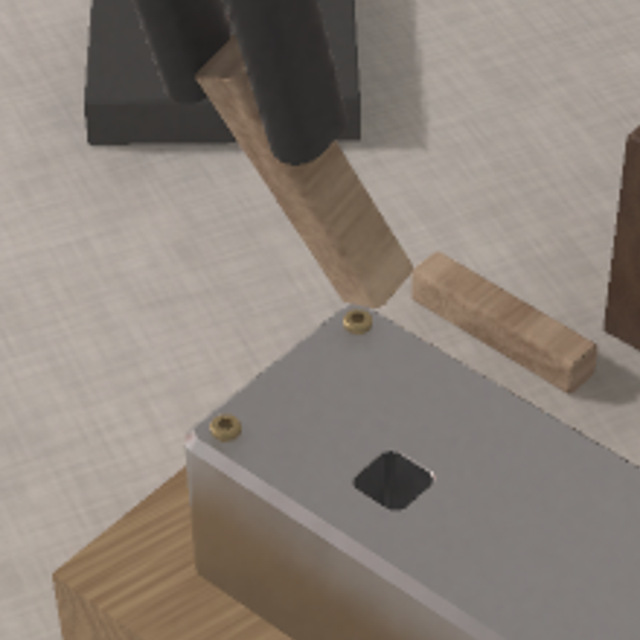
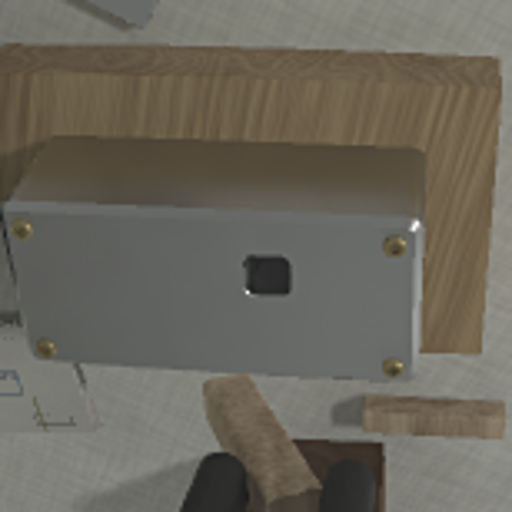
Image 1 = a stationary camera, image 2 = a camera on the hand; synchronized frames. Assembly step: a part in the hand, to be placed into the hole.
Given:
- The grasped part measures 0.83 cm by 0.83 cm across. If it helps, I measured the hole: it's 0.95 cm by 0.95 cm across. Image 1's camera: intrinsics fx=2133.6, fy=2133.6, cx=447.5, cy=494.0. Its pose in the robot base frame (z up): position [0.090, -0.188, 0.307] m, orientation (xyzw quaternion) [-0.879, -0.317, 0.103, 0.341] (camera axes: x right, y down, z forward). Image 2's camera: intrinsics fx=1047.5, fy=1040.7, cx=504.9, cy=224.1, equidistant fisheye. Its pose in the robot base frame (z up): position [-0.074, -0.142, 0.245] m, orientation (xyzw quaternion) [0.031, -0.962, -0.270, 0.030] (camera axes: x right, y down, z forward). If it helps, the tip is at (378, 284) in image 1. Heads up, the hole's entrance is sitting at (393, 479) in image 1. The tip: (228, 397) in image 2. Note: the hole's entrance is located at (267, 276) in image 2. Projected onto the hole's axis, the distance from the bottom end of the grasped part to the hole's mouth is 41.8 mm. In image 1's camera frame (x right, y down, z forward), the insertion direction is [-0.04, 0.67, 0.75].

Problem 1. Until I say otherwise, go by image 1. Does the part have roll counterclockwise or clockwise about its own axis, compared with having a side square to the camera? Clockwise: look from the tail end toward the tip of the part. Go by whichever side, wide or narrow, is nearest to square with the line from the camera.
Counterclockwise
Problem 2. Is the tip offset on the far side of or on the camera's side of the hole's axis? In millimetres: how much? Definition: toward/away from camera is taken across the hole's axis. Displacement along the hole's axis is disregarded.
Camera's side, 3 mm
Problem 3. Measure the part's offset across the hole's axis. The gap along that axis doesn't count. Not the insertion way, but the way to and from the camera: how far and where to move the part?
3 mm farther from the camera
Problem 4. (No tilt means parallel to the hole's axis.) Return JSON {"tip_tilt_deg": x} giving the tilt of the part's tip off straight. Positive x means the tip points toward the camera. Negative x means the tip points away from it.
{"tip_tilt_deg": 5}
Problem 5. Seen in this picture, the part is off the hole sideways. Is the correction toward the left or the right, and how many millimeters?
Toward the right, 3 mm
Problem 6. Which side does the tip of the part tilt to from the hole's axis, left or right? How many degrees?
Right, 28 degrees
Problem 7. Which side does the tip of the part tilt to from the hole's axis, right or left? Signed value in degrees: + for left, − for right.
-28
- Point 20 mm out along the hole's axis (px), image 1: (395, 383)
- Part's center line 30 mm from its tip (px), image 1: (266, 110)
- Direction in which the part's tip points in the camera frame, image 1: [0.44, 0.65, 0.62]
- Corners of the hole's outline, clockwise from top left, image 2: (242, 255), (289, 257), (291, 297), (245, 294)
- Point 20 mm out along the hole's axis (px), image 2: (251, 337)
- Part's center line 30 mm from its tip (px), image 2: (279, 487)
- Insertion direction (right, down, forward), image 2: [-0.04, -0.52, 0.85]
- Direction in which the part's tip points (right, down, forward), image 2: [-0.46, -0.27, 0.84]
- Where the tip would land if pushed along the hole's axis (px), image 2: (265, 258)
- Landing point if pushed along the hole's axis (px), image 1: (375, 496)
